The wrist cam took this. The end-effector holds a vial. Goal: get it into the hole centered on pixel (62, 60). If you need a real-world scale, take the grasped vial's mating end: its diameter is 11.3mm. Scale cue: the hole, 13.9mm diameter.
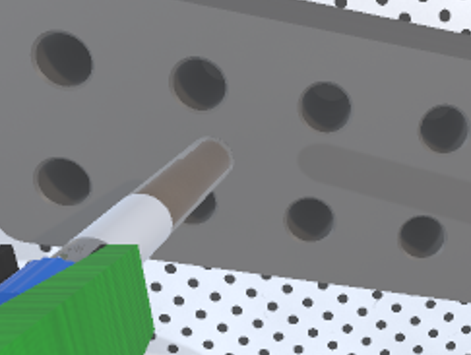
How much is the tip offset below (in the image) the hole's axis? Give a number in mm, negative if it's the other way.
22

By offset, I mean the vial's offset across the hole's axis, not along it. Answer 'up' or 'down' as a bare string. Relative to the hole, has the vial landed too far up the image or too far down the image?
down

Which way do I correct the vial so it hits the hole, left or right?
left

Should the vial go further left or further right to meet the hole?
left

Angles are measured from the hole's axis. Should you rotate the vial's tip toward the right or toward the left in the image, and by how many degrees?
Toward the left, 7°

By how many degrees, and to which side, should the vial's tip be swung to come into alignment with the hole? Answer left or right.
7 degrees, left
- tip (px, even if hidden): (212, 156)
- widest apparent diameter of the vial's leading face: 41 px
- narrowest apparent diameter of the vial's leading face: 36 px
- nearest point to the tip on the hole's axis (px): (36, 74)
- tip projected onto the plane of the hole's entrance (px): (224, 137)
